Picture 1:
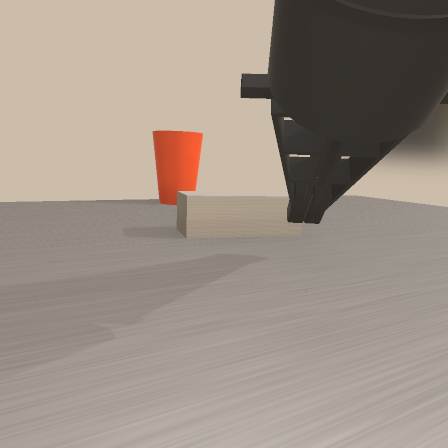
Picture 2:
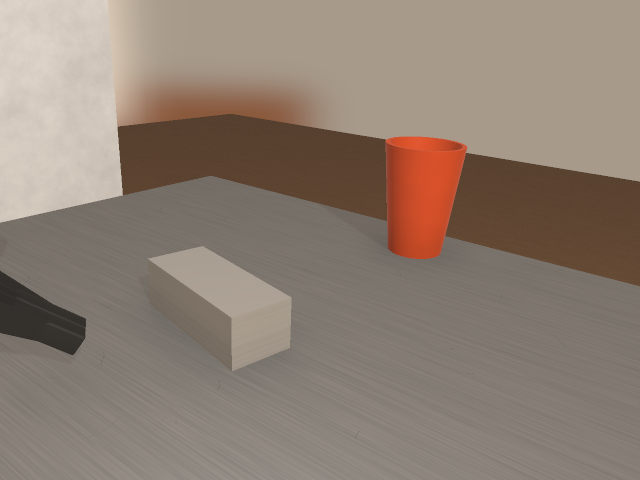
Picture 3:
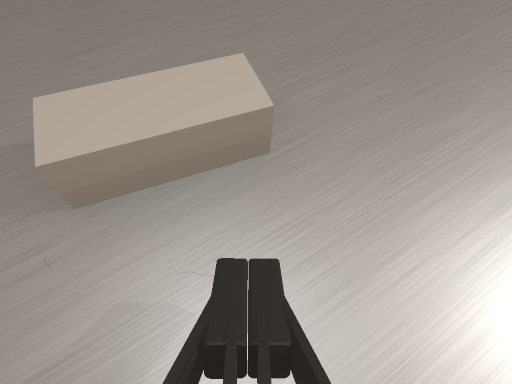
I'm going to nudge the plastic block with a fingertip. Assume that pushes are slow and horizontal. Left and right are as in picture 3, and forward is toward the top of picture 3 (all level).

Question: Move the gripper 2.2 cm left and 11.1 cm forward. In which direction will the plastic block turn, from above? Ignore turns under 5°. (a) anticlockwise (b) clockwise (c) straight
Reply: a
